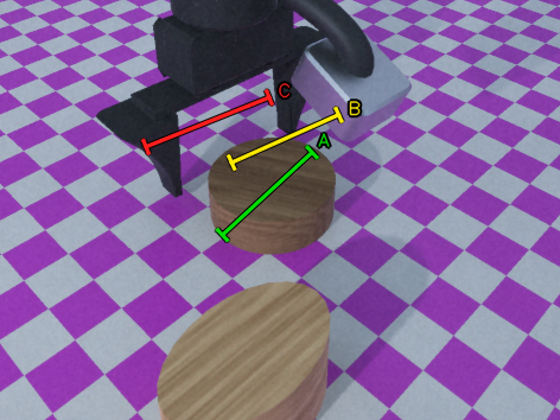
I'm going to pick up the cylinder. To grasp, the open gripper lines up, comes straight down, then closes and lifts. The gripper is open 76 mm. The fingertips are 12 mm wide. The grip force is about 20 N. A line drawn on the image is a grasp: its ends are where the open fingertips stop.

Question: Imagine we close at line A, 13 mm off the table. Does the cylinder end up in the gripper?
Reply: Yes.
